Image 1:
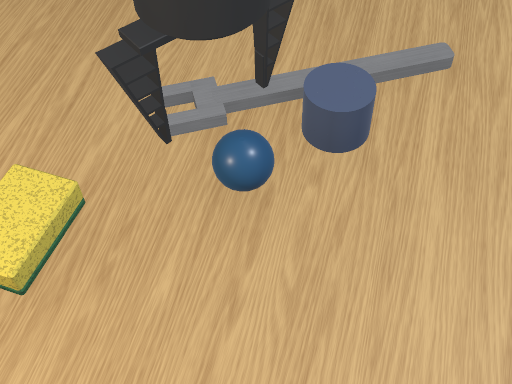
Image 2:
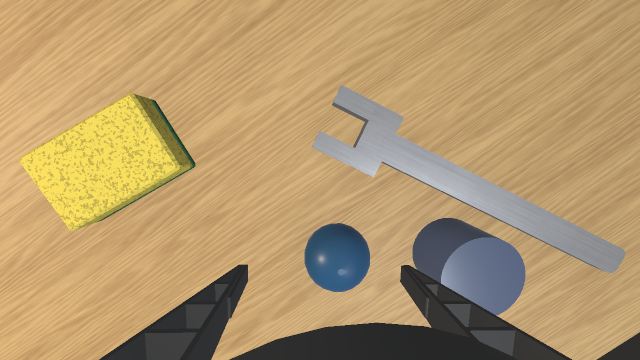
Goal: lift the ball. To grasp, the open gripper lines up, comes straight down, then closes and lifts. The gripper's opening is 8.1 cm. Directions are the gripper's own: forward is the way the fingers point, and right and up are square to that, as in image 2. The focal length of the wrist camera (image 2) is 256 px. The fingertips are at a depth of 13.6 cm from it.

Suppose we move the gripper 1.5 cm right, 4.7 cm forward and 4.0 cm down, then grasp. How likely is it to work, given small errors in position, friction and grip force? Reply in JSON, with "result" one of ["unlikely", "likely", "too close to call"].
{"result": "unlikely"}
